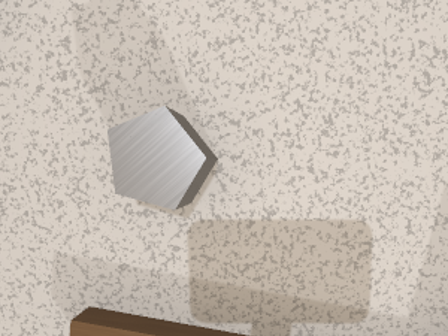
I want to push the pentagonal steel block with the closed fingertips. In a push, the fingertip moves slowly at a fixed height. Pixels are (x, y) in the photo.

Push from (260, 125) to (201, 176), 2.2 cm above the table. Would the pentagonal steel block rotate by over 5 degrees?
Yes.
